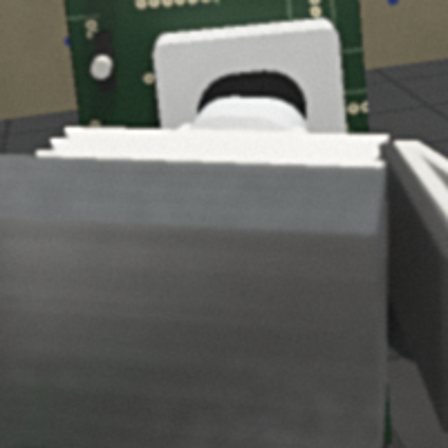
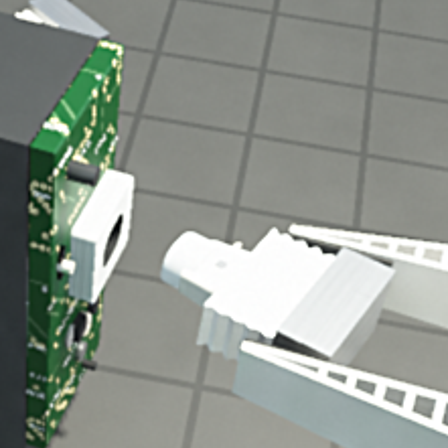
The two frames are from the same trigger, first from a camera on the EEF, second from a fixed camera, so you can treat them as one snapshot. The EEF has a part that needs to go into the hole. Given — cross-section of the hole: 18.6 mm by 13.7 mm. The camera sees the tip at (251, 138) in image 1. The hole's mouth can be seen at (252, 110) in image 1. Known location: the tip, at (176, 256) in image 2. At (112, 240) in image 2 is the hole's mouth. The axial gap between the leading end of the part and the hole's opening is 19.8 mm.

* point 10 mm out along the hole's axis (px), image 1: (255, 128)
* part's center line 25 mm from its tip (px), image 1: (215, 204)
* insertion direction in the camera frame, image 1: [-0.02, -0.17, 0.99]
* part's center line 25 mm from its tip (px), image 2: (251, 292)
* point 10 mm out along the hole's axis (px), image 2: (144, 249)
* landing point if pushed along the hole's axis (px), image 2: (112, 237)
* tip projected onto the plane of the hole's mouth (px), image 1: (246, 102)

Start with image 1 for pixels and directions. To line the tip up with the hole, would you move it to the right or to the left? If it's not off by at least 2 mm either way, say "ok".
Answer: ok

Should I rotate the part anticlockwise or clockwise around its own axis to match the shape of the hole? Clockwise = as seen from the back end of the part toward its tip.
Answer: anticlockwise

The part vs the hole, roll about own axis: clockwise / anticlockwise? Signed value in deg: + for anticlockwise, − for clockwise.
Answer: -3.1

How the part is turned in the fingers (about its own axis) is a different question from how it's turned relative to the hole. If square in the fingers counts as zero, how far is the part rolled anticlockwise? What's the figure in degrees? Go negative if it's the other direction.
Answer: 0.0

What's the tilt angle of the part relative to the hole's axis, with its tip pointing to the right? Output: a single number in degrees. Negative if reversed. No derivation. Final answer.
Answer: 12.9

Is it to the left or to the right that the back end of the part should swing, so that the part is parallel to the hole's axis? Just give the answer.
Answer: right

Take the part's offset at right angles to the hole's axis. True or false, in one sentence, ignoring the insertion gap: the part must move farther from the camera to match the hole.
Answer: True, it must move farther from the camera.

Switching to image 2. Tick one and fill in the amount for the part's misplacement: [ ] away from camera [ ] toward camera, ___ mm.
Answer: Toward camera, 2 mm

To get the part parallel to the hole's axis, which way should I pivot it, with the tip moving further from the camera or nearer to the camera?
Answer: nearer
